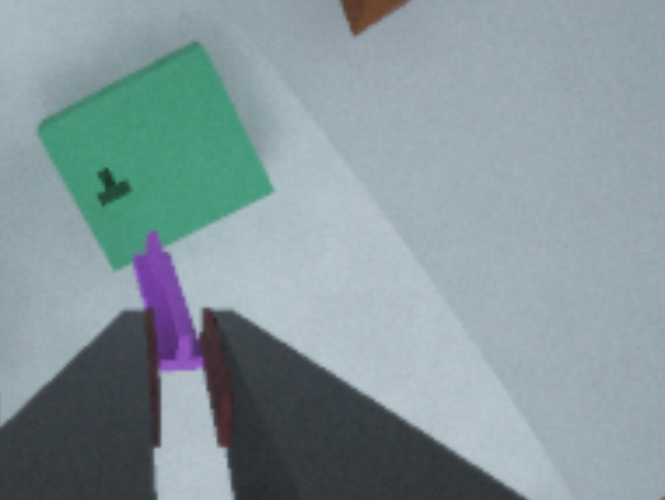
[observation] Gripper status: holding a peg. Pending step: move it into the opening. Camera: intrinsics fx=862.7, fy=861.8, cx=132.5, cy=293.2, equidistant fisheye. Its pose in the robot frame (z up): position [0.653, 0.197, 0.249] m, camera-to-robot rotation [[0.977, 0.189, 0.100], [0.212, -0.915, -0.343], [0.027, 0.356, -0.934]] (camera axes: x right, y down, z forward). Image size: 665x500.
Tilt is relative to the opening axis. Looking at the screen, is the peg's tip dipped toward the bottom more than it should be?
No
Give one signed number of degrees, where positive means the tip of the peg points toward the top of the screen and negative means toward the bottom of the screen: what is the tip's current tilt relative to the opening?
14
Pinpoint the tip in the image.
(151, 247)
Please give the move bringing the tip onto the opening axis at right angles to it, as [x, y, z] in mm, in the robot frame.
[-9.7, 1.3, 0.0]
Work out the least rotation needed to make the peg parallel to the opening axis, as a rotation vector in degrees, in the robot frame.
[-12, -10, 0]
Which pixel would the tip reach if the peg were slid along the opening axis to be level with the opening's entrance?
(143, 196)
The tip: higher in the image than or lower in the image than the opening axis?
lower
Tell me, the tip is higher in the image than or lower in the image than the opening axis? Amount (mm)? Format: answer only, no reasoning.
lower, 3 mm
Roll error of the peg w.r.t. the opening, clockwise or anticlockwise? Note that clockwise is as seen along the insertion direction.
clockwise
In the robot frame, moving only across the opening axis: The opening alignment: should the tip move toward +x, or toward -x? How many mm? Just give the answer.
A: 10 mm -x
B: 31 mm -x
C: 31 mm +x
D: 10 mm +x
A
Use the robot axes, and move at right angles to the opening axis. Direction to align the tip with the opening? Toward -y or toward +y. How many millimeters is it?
+y, 1 mm
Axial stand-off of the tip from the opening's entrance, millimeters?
Hard to tell when looking along the axis: roughly 30 to 55 mm. A side view would settle it.
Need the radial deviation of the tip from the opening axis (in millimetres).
10 mm
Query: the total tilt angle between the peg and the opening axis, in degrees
16°
